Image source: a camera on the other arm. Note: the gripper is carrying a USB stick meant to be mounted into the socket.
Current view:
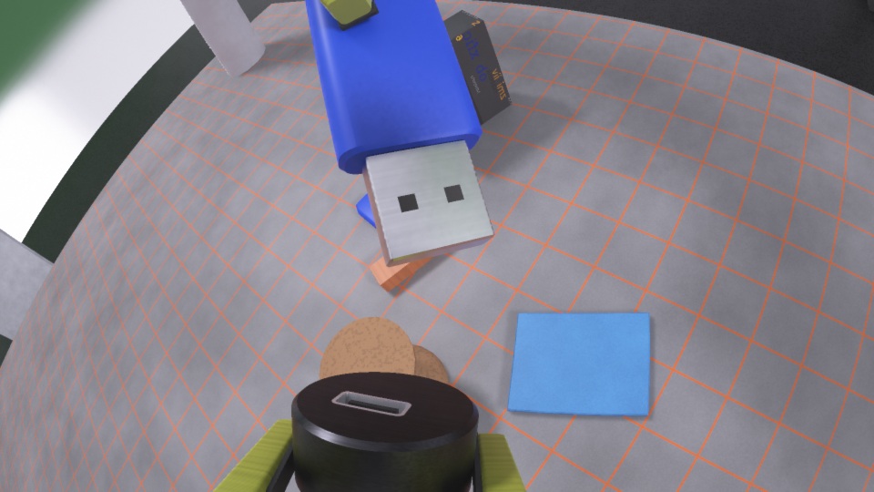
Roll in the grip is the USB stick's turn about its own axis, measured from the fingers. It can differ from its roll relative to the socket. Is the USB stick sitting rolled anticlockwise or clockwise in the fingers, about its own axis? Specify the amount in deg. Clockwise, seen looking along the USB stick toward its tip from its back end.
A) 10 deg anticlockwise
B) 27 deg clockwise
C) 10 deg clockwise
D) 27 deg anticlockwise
D

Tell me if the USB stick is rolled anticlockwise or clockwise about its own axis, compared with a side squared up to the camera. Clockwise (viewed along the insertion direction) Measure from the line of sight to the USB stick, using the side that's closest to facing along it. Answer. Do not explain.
anticlockwise

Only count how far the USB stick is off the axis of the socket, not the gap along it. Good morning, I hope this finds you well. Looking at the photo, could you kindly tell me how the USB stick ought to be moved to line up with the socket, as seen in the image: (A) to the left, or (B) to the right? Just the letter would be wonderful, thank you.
A

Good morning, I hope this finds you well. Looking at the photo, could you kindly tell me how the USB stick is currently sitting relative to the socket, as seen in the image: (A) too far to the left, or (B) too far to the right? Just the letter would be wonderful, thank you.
B

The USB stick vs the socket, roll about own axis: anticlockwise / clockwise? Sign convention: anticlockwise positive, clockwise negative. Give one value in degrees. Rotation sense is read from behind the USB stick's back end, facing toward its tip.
28

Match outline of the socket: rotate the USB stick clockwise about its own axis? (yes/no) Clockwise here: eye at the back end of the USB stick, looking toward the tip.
yes

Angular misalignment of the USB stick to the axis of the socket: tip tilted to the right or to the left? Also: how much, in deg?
right, 18 deg

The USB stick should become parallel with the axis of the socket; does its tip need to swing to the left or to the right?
left

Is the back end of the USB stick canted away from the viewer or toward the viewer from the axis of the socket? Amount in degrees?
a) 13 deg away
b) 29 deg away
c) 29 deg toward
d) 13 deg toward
a

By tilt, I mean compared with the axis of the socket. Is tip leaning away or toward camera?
toward

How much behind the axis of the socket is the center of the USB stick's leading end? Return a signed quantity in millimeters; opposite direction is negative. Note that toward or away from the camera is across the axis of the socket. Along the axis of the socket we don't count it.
-27.3
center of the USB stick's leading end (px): (440, 252)
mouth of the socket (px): (371, 403)
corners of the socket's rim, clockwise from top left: (334, 401), (346, 392), (408, 404), (399, 415)
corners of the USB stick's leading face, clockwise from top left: (391, 261), (496, 236), (483, 244), (386, 268)
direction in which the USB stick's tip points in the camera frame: [0.27, 0.95, -0.15]
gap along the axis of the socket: 30.2 mm
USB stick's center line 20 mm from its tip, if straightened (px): (452, 77)
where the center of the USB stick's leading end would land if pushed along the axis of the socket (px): (424, 488)
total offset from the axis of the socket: 28.6 mm
